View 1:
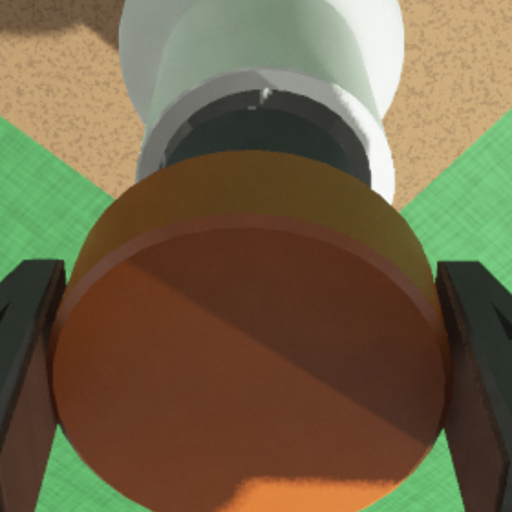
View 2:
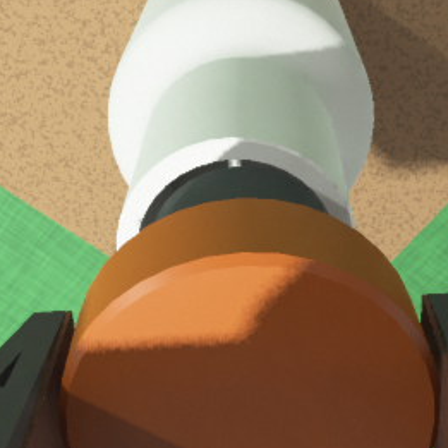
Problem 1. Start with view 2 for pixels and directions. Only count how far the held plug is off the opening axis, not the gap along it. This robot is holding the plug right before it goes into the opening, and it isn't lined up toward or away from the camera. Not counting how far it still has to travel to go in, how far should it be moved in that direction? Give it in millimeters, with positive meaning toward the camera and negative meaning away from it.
-0.8 mm
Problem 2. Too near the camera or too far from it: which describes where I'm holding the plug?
Too near the camera.
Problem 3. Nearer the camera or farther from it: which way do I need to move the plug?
Farther from it.
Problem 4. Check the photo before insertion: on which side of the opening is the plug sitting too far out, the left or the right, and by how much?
The right, 0.7 mm
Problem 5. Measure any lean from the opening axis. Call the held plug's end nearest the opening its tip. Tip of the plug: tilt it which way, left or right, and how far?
2° to the right
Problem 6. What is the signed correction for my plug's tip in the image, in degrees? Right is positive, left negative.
2°
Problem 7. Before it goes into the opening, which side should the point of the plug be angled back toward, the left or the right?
It should be angled back toward the right.
